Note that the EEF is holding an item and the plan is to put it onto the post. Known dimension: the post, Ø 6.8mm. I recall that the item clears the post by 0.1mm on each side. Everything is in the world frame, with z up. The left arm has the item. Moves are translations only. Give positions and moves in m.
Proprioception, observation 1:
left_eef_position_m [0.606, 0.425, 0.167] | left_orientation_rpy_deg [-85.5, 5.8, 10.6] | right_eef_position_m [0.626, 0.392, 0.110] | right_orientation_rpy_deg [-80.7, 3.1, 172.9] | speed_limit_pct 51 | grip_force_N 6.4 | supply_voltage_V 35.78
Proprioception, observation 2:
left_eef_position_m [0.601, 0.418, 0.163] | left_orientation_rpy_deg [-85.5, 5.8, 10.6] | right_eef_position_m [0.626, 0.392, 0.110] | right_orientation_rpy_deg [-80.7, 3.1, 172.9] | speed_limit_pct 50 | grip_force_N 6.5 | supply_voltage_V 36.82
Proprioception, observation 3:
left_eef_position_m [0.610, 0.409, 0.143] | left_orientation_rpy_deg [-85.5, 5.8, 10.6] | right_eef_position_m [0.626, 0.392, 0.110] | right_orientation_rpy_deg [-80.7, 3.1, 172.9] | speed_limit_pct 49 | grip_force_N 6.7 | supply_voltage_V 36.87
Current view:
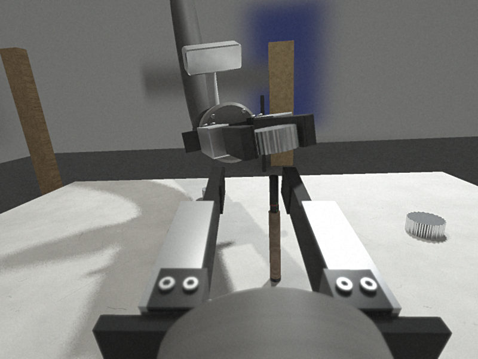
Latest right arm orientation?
[-80.7, 3.1, 172.9]
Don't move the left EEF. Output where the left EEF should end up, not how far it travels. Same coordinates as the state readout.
[0.610, 0.409, 0.143]
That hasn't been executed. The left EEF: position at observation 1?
[0.606, 0.425, 0.167]
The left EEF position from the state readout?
[0.610, 0.409, 0.143]
